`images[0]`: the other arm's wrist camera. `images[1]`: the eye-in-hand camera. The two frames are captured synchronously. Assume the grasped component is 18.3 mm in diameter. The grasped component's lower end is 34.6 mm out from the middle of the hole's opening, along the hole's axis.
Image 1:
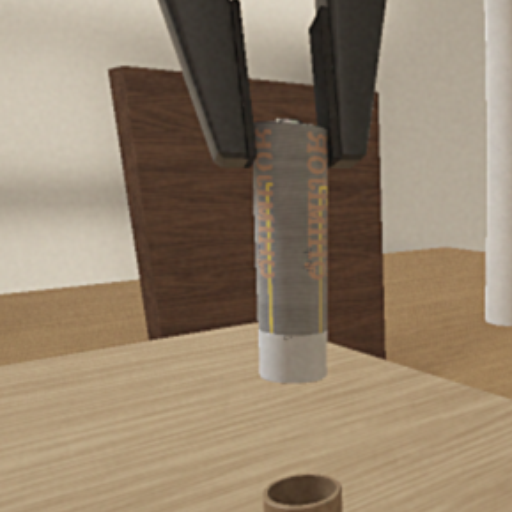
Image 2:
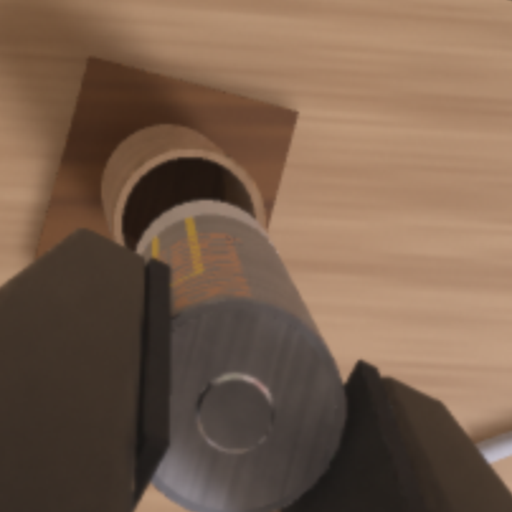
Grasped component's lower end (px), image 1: (294, 376)
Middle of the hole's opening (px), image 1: (302, 489)
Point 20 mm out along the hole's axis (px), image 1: (297, 426)
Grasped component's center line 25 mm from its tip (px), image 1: (292, 286)
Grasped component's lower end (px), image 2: (205, 273)
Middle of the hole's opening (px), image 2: (189, 223)
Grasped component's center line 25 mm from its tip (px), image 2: (214, 313)
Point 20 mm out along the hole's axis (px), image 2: (202, 244)
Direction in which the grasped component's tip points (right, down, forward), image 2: [-0.03, -0.02, 1.00]
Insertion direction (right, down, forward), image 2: [-0.09, -0.02, 1.00]
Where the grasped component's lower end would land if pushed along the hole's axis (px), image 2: (181, 232)
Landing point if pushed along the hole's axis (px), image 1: (302, 487)
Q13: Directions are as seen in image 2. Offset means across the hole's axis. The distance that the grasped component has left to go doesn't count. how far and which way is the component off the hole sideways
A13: 1.1 mm left
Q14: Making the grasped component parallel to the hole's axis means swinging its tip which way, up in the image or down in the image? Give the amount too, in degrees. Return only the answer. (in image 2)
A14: 0 degrees
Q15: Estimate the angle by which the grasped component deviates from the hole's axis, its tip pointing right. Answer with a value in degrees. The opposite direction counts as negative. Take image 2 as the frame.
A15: 4
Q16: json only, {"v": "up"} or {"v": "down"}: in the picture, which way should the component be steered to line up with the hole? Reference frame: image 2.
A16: {"v": "up"}
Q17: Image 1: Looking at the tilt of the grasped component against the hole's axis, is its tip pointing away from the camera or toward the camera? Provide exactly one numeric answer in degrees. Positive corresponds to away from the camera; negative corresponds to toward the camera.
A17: -2
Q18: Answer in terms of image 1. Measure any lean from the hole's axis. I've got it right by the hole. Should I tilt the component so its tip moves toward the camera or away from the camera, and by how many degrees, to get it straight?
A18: Tip away from the camera, 2°
